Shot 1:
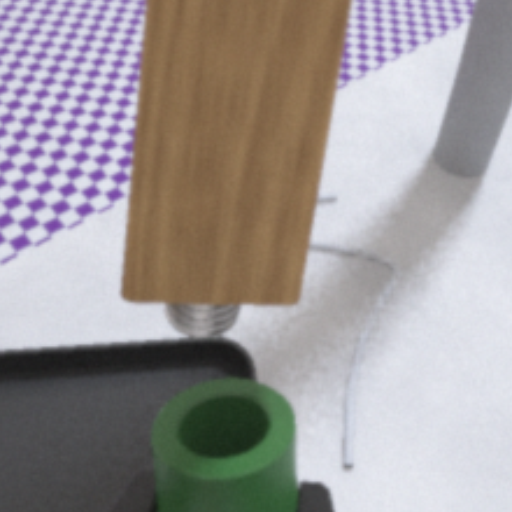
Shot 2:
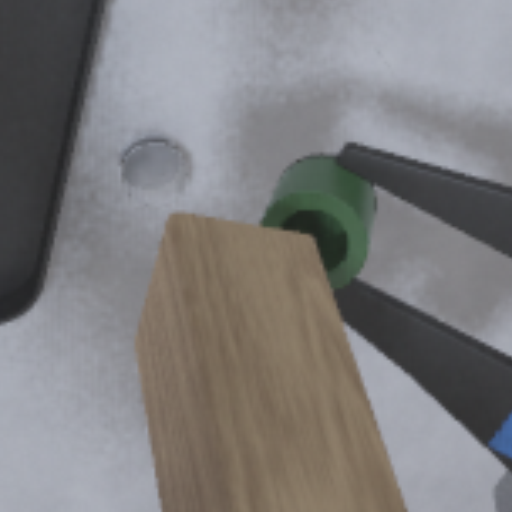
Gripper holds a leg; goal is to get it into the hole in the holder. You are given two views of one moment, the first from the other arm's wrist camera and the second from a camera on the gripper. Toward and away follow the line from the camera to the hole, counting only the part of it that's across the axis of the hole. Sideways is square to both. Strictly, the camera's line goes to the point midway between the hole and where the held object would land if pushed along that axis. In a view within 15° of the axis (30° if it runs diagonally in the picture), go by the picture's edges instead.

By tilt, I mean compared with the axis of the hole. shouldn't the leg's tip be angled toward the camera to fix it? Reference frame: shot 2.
yes
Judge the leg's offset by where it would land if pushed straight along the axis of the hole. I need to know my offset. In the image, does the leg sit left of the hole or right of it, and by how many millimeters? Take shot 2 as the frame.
Left of it, 20 mm
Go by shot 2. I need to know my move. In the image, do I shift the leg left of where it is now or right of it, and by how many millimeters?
Right of it, 20 mm
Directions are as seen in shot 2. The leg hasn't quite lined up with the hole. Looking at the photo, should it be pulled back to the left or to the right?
It should be pulled back to the right.
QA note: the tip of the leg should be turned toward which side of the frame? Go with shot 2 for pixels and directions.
Right
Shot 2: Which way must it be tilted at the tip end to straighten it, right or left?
right
